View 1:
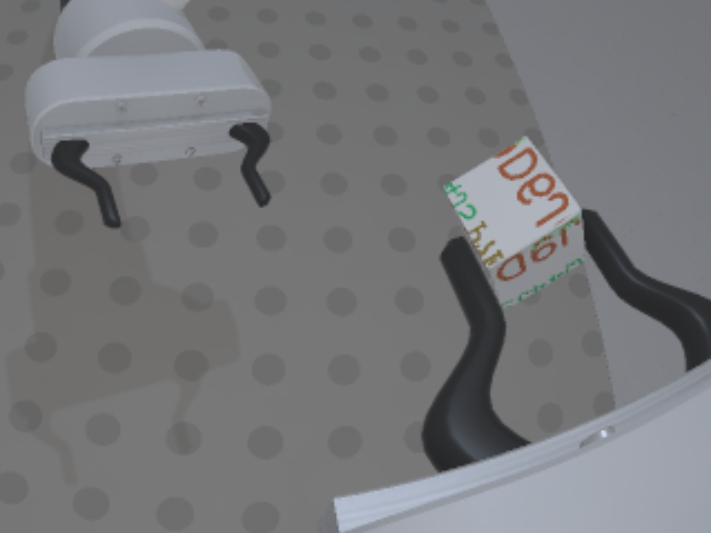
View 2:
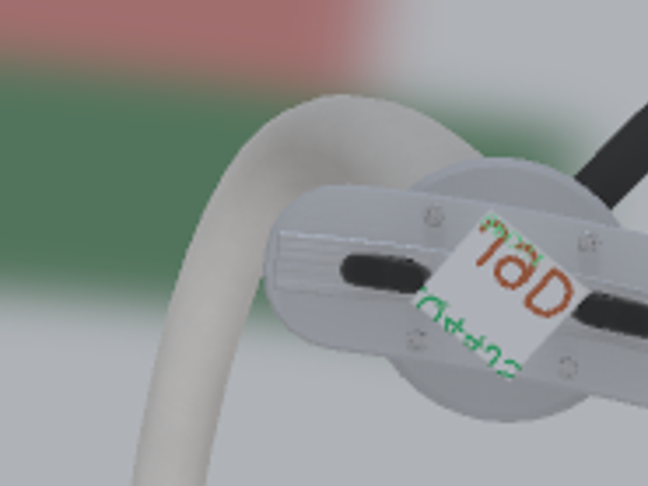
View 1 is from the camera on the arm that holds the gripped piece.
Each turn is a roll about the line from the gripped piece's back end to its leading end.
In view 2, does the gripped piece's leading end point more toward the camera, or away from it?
Toward
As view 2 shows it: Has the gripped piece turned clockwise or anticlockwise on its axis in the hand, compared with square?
Clockwise
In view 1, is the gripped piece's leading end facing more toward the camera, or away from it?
Away
